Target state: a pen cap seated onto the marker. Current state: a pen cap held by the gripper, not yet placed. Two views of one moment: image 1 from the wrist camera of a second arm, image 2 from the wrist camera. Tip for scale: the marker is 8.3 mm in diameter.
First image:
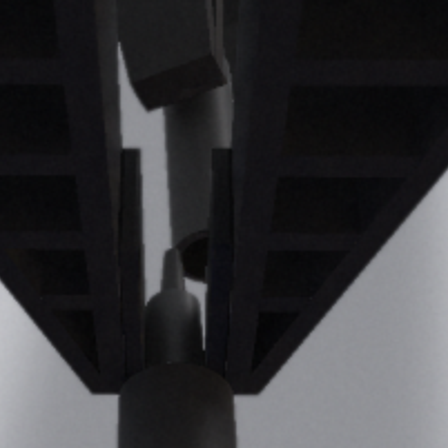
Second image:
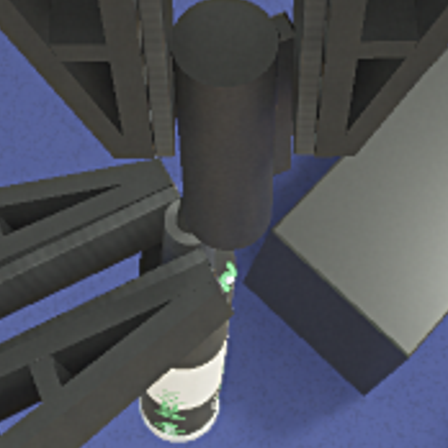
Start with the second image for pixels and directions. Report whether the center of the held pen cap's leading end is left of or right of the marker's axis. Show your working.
Leading end at (228, 211), marker at (192, 187)
Gap along the axis ≈ 1.9 mm
Pushed straight on, it lands at (227, 217)
Its miss has a component of 37.5 px right
Scale that way ≈ 7.37 px/mm
Offset = 37.5 / 7.37 = 5.1 mm
=> right
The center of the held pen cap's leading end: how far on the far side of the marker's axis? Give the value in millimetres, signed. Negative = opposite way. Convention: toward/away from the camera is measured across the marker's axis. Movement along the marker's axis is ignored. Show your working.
The second image: leading end at (228, 211), marker at (192, 187)
The first image: leading end at (211, 258), marker at (172, 254)
Let g be the gap along the axis, d the offset away from the second image's camera, and s the offset to the right in the second image
s ≈ 5.1 mm
In the second image it looks -2.8 mm out along the axis: 0.43 g + 0.9 d - 0.03 s = -2.8
In the first image it looks -0.7 mm out along the axis: 0.69 g - 0.33 d - 0.65 s = -0.7
Solving: g = 1.9 mm, d = -3.9 mm
=> -3.9
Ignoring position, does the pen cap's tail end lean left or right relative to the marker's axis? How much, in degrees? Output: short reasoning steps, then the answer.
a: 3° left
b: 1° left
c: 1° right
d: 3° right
Leading end at (228, 211)
30 mm back along its center line: (226, 101)
If it were straight, that would be at (240, 102)
The difference has a component of 14.7 px left
At about 8.61 px/mm, that's 14.7 / 8.61 = 1.7 mm
Its tail end leans asin(1.7 / 30) = 3° that way, so its leading end points right
=> a
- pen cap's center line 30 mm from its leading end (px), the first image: (199, 124)
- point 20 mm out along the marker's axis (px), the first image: (169, 166)
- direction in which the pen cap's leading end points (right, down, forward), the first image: [0.03, 0.74, -0.67]
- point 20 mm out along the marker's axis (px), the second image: (196, 118)
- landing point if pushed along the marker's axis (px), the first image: (212, 267)
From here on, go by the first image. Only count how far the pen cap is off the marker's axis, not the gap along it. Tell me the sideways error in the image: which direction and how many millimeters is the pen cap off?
Right, 5.7 mm
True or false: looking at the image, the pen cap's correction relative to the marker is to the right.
False
